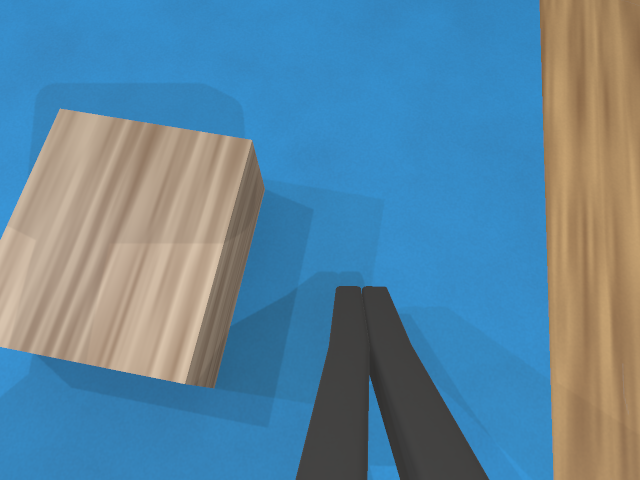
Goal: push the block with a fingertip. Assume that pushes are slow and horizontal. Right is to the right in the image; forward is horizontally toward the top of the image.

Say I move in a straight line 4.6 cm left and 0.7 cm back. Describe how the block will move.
It slides, and turns clockwise by about 20° (seen from above).
